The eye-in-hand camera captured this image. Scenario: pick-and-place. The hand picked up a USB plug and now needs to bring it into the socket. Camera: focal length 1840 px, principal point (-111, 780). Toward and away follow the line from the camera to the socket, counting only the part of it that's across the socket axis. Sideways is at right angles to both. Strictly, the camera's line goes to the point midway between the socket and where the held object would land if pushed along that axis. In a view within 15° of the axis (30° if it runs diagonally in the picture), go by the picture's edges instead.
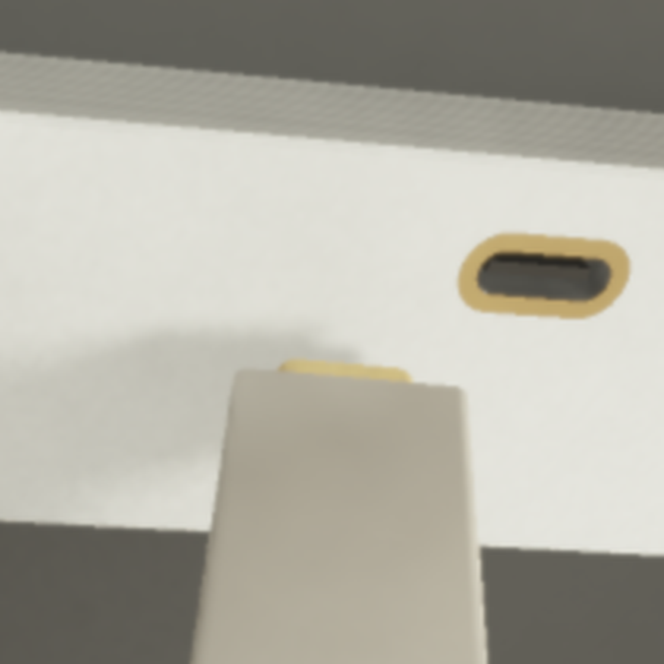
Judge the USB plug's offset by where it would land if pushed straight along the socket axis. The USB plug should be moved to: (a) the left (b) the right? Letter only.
b

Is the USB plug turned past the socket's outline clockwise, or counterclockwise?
counterclockwise

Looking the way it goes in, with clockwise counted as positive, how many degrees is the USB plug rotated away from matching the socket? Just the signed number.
-8

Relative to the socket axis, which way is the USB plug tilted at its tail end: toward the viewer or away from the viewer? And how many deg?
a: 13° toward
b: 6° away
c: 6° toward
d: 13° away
a

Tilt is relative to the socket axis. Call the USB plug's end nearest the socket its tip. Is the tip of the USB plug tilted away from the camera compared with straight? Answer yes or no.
yes

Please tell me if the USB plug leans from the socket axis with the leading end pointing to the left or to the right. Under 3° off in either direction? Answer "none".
Right

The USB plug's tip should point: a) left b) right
a

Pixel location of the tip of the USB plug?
(343, 380)

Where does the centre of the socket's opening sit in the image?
(543, 276)

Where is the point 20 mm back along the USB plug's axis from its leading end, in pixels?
(336, 548)

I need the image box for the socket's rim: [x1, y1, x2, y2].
[475, 250, 611, 301]

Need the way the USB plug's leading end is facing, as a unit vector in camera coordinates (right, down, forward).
[0.21, -0.61, 0.76]

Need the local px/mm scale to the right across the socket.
17.9

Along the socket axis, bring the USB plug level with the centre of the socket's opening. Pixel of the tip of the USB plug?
(329, 356)

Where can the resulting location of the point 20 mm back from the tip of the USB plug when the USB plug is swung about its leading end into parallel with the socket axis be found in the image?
(453, 561)
